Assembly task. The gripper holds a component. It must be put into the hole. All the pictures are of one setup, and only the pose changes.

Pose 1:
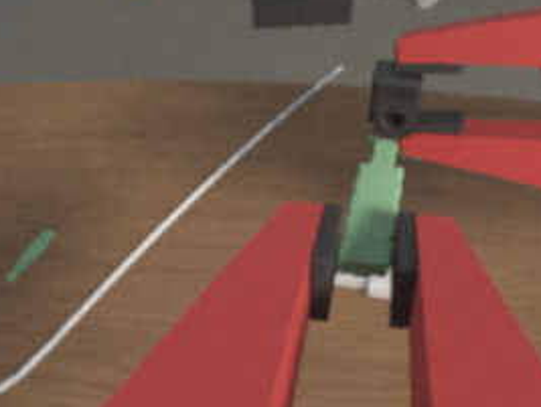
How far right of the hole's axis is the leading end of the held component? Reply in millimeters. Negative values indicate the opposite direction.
-0.9
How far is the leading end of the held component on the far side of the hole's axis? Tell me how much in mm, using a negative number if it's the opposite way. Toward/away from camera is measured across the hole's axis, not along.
+1.0
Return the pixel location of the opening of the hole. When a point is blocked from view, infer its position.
(393, 119)
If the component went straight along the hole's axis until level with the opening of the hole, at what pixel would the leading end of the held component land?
(388, 123)
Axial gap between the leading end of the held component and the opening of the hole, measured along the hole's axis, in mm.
10.2 mm

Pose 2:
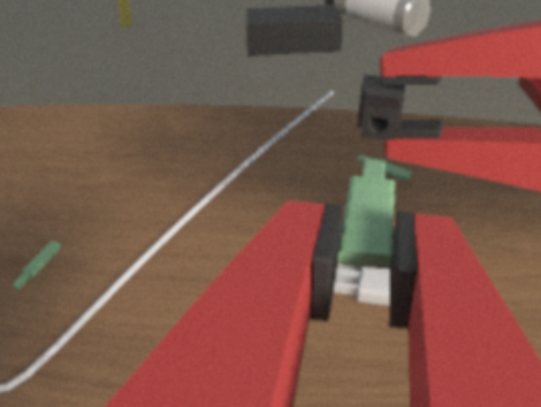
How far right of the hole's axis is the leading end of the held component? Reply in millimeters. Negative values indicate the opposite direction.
0.0
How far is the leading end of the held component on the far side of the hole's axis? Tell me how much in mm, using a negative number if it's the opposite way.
0.0
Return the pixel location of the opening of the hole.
(378, 123)
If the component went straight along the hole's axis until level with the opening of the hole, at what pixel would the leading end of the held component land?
(378, 123)
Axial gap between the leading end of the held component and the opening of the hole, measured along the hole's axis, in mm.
23.6 mm

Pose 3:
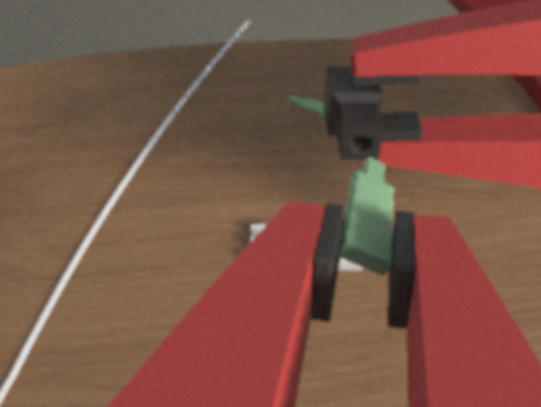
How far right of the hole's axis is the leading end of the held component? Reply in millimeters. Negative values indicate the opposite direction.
+1.2
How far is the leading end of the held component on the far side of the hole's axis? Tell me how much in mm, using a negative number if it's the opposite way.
+0.6
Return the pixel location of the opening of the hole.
(362, 143)
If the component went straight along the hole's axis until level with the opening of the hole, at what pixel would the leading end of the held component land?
(368, 144)
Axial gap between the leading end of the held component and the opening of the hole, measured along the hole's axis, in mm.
6.9 mm

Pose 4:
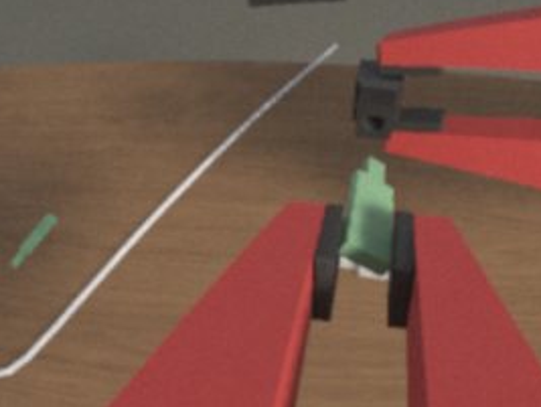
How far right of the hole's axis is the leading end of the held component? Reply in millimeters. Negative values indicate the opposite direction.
+1.0
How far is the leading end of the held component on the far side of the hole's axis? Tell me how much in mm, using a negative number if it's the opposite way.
+1.3
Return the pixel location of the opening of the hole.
(374, 122)
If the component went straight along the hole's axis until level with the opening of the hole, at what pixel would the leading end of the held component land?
(378, 129)
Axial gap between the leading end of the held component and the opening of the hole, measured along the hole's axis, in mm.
14.7 mm

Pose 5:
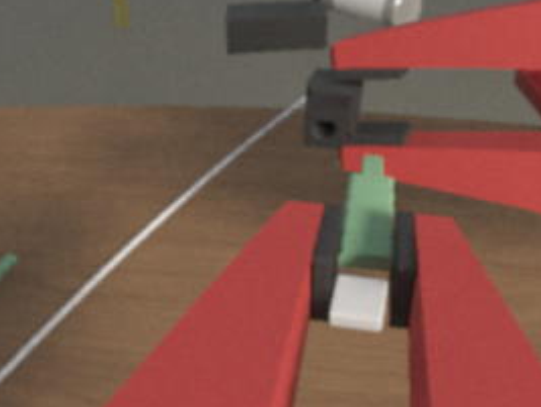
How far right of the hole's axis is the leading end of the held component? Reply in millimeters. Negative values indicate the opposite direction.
+9.7
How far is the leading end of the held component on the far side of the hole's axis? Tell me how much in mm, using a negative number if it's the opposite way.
+3.5
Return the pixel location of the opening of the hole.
(324, 128)
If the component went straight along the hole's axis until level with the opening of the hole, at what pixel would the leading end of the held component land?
(373, 159)
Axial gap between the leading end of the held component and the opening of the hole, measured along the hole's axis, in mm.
0.7 mm

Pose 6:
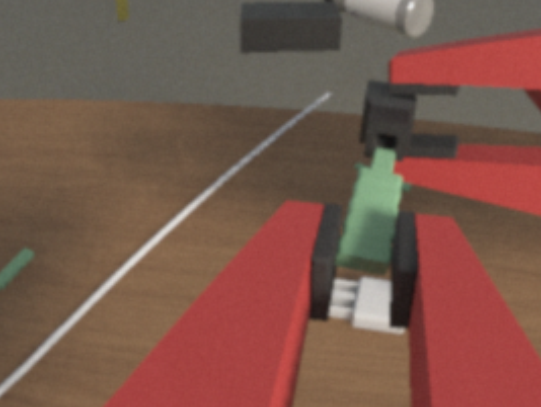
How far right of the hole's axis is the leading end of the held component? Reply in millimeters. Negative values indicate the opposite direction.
-0.1
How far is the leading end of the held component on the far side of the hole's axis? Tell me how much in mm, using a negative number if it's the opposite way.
+1.1
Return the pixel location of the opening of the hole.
(386, 141)
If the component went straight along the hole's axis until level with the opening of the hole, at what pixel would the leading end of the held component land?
(385, 146)
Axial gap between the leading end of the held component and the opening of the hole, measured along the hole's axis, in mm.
4.0 mm

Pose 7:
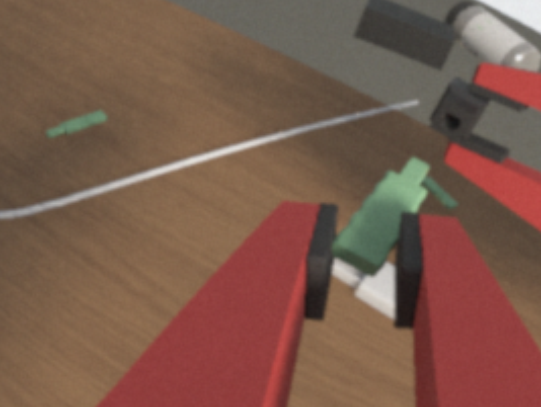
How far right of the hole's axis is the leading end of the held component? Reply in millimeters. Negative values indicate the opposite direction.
-2.1
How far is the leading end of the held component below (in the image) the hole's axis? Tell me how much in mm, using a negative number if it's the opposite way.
+3.2
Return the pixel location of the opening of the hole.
(451, 121)
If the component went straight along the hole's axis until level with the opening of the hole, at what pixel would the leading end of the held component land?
(441, 134)
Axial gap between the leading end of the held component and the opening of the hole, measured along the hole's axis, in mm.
Unclear when looking along the axis: about 15 to 27 mm. A look from the side would settle it.

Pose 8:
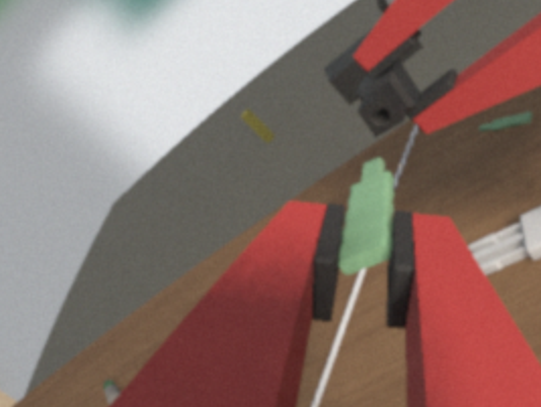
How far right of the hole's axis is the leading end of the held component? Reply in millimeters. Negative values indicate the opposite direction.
+1.8
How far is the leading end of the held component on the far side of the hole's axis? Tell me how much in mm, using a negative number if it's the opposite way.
+0.1
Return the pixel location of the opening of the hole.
(380, 116)
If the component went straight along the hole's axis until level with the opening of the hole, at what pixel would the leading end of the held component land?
(388, 119)
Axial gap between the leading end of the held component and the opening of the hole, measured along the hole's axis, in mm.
22.6 mm
